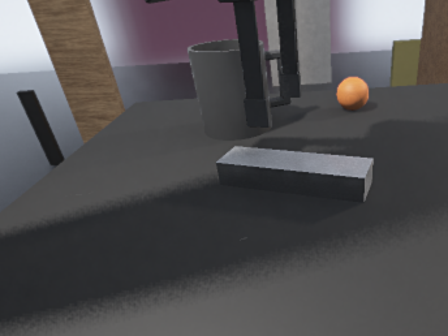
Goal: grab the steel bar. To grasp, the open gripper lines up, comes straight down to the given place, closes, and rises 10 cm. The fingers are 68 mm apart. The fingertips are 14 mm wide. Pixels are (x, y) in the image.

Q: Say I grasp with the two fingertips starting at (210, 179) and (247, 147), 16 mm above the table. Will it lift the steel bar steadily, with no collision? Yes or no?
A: No
